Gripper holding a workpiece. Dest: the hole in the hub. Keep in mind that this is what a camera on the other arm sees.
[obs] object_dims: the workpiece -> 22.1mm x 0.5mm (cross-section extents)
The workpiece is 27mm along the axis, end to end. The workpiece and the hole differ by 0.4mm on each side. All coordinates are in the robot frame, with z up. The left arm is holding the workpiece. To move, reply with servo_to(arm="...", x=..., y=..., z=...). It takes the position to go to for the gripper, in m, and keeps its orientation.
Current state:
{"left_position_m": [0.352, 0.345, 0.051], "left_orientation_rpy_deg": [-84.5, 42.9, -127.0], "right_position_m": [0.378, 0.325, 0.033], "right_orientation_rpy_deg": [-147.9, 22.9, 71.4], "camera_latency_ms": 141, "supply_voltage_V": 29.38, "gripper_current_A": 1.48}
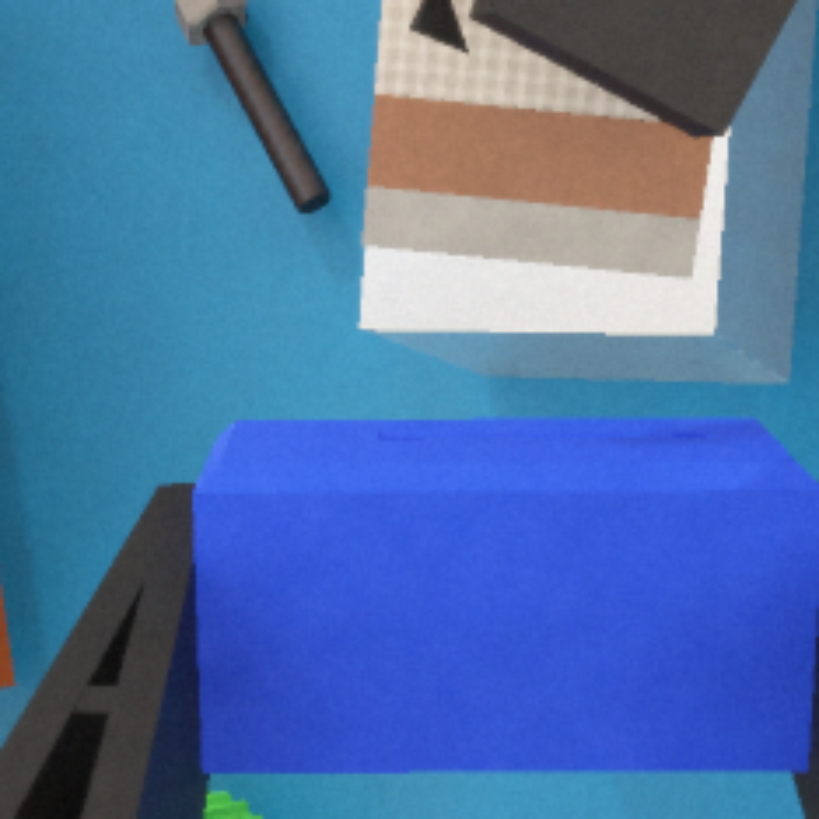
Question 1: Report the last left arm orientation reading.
[-84.5, 42.9, -127.0]
